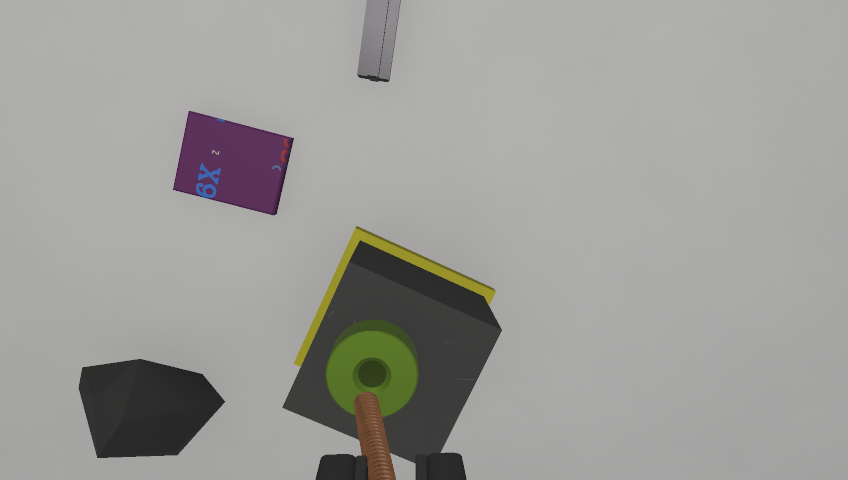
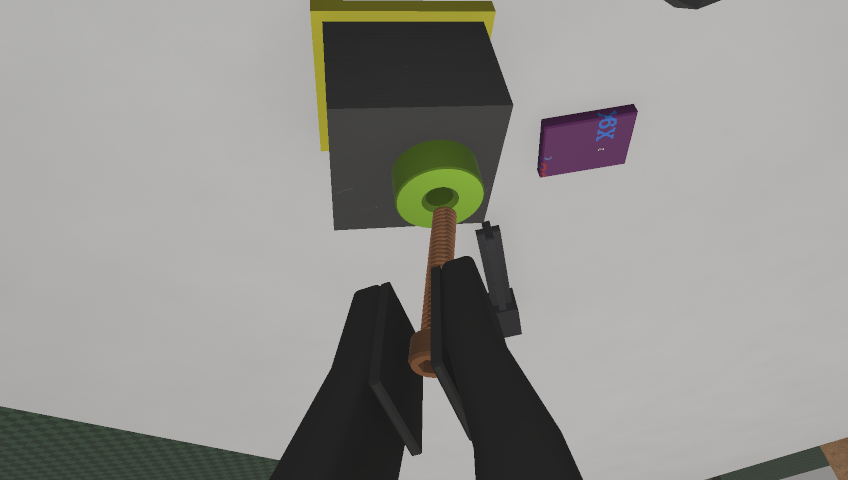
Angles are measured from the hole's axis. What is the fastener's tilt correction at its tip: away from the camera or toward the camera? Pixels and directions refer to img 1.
The tip needs 8° away from the camera.
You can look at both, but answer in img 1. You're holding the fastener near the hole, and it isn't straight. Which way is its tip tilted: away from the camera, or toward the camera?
toward
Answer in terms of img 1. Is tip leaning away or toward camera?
toward
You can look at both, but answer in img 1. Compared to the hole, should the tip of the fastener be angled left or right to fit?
Right.
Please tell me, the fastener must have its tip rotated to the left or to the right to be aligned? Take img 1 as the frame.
To the right.
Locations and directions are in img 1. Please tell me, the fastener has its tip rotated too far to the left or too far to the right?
Too far to the left.
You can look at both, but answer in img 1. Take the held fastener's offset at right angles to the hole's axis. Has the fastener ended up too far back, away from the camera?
Yes
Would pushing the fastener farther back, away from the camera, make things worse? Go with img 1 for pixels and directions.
Yes
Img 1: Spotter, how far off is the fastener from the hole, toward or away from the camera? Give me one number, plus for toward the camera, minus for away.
-3 mm
